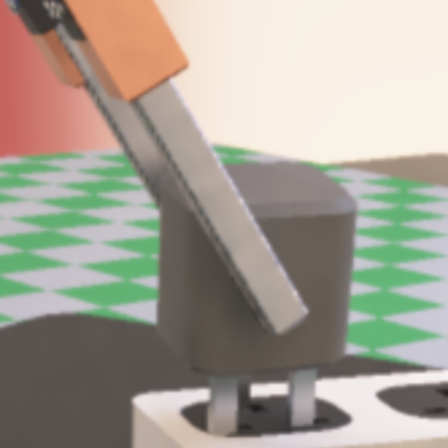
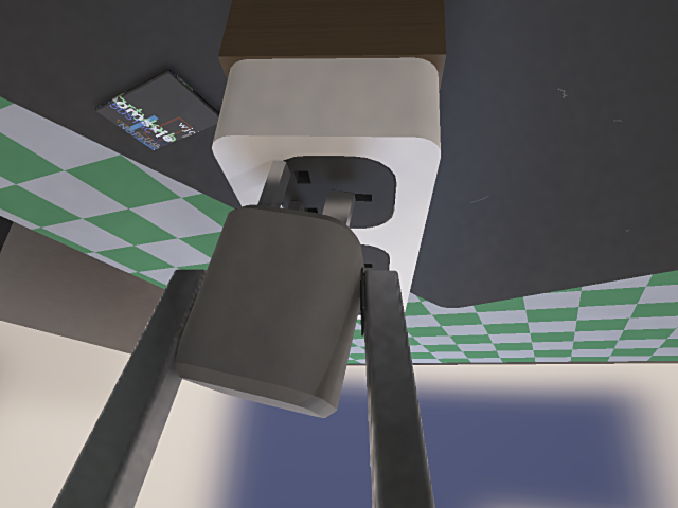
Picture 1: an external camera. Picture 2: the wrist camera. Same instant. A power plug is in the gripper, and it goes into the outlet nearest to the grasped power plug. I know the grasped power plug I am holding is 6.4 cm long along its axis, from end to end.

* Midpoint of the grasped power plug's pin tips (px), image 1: (247, 414)
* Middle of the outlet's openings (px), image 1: (266, 415)
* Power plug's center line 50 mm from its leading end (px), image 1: (257, 236)
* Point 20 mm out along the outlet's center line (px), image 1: (265, 343)
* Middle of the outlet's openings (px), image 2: (335, 197)
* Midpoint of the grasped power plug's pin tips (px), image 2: (319, 190)
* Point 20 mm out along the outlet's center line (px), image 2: (331, 252)
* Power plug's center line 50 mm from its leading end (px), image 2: (274, 346)
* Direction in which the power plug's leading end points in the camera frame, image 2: [0.23, -0.89, 0.38]
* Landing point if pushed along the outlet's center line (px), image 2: (320, 185)
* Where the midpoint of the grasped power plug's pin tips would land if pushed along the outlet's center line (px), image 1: (247, 421)
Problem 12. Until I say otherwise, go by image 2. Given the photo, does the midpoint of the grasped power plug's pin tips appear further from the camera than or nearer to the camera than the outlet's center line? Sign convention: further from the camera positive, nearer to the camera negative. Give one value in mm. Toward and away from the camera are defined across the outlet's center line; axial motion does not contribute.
-6.0
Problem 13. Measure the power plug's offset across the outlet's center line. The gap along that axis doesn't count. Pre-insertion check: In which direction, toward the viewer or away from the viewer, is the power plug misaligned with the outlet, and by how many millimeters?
Toward the viewer, 6.0 mm
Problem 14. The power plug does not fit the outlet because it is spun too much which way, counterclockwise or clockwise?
counterclockwise
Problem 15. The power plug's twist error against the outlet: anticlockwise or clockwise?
The twist error is anticlockwise.
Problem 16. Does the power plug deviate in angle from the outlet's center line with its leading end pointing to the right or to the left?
Right
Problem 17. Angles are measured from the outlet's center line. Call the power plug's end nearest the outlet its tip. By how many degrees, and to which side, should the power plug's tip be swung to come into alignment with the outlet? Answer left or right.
9 degrees, left
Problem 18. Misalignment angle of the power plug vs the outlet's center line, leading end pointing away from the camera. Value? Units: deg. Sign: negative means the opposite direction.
-1
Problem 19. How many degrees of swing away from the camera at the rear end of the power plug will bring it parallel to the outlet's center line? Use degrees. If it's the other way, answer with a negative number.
-1
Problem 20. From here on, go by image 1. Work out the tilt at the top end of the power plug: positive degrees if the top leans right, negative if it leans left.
+3°
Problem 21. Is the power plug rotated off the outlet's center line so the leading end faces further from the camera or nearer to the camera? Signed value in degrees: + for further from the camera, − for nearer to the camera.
9
